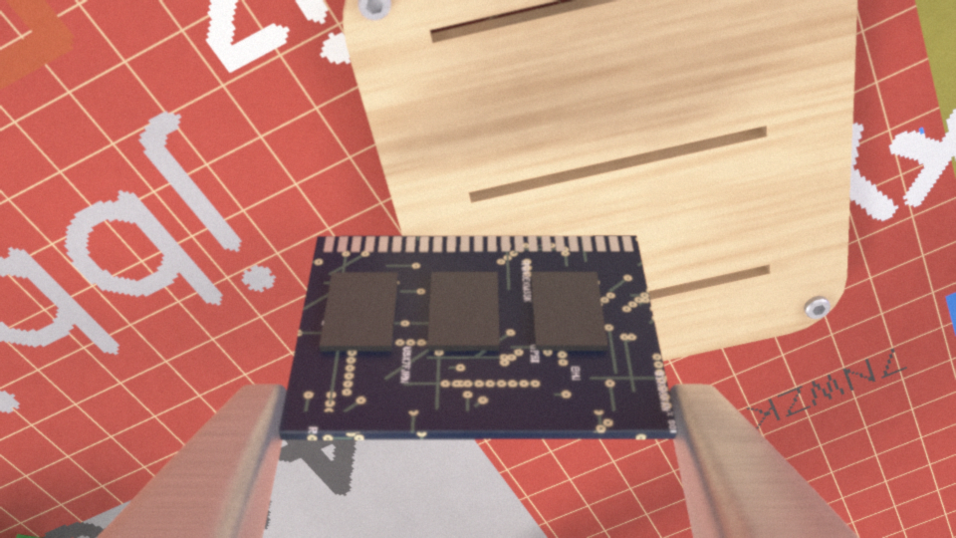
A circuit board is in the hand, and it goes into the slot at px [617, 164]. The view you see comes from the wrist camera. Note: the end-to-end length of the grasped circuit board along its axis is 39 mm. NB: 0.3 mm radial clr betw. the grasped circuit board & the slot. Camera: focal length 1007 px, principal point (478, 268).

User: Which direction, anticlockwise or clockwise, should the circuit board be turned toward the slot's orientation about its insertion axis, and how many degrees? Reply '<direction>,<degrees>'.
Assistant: anticlockwise,11.0
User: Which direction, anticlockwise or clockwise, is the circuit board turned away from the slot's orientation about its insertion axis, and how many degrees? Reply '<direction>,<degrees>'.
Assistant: clockwise,11.0
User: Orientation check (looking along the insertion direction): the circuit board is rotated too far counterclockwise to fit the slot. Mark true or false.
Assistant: False
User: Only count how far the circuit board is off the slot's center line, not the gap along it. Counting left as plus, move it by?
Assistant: -24 mm
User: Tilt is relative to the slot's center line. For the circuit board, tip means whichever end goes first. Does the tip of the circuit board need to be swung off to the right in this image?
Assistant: No.
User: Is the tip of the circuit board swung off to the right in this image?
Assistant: Yes.
